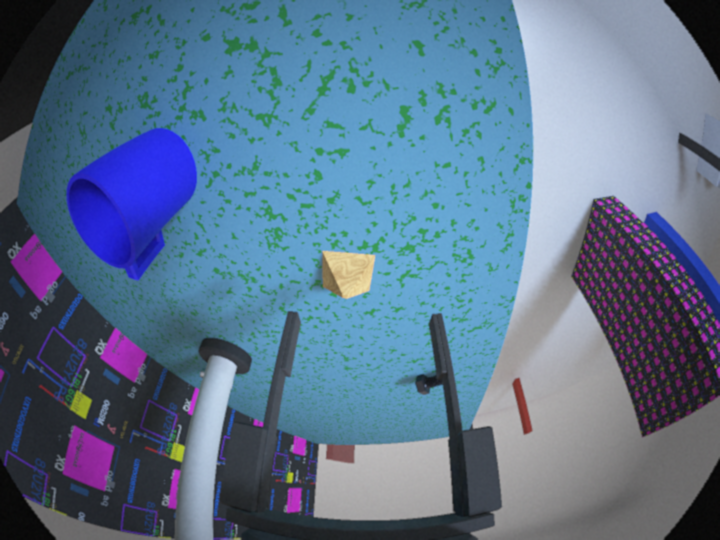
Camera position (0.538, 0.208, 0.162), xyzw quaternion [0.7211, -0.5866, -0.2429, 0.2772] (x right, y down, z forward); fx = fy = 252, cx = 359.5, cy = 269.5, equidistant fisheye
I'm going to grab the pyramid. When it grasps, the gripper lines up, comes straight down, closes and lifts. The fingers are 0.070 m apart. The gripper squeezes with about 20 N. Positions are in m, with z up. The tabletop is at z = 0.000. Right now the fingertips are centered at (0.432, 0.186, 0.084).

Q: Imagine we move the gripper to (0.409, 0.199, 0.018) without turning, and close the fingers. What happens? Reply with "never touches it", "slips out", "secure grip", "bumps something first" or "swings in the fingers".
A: never touches it

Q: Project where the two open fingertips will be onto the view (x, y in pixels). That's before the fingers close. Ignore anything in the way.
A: (298, 262) and (388, 263)

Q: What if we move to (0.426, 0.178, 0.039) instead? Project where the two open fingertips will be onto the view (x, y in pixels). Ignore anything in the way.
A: (323, 270) and (426, 271)

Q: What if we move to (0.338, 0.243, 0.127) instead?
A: (223, 411) and (307, 426)

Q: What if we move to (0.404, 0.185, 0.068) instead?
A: (305, 321) and (411, 323)

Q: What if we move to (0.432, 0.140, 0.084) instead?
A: (382, 328) and (495, 324)

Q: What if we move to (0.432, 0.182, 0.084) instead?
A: (306, 317) and (436, 319)

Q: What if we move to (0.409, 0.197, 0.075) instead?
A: (284, 322) and (396, 325)

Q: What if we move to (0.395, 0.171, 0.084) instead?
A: (321, 352) and (427, 352)

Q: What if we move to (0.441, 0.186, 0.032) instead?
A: (315, 244) and (421, 245)
